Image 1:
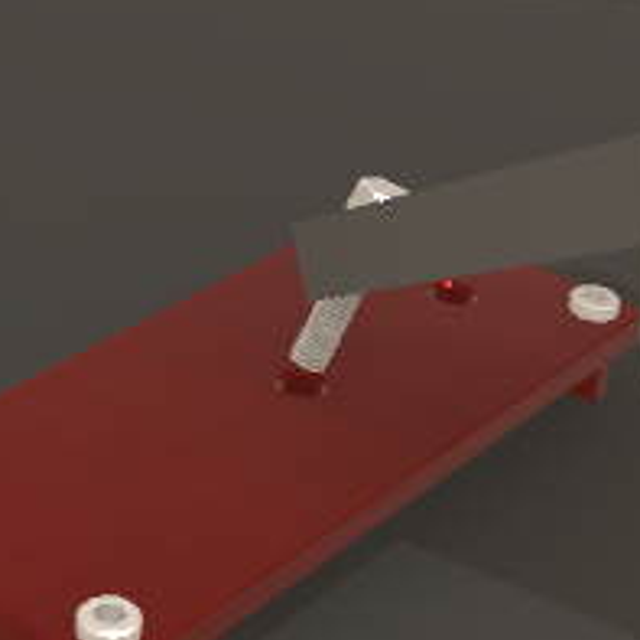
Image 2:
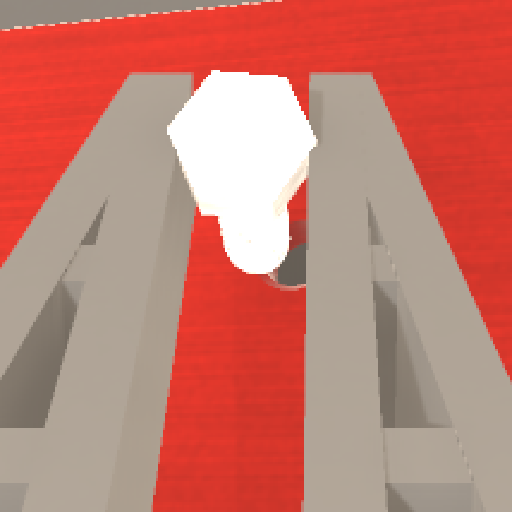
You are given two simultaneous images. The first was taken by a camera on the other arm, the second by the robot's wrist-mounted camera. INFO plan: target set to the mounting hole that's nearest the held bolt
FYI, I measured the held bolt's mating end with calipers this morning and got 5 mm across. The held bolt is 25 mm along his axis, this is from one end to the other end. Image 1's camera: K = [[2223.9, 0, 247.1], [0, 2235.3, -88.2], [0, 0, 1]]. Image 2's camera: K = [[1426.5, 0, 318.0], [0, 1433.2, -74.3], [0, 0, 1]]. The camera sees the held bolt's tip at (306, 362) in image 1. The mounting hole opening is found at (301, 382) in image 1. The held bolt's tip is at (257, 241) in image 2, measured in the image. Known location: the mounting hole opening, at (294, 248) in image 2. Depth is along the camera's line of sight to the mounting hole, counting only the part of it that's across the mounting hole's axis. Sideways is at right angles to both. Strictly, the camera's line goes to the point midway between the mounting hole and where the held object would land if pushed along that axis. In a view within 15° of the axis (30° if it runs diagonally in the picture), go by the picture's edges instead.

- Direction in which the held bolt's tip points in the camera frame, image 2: [0.00, 0.46, 0.89]
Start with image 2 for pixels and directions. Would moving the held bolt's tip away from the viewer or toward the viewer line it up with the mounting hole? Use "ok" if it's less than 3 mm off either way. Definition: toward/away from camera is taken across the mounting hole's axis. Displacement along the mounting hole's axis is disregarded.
ok
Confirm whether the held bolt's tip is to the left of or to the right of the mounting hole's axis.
Left
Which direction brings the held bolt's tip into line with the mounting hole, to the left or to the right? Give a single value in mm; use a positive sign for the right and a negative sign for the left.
2
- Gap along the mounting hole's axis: 4 mm
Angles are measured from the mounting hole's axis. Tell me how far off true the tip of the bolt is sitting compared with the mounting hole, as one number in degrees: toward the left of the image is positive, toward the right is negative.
7°
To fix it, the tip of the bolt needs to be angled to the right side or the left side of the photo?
It needs to be angled to the right side.
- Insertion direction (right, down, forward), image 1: [-0.08, 0.94, 0.32]
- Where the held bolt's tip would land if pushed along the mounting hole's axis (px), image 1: (303, 391)
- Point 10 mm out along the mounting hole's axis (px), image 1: (309, 312)
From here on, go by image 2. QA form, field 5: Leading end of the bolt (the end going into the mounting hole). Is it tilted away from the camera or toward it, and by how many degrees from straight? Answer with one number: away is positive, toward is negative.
20°
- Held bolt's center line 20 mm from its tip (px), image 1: (376, 225)
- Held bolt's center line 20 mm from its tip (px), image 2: (245, 157)
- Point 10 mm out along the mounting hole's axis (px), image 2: (253, 183)
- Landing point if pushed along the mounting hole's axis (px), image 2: (274, 267)
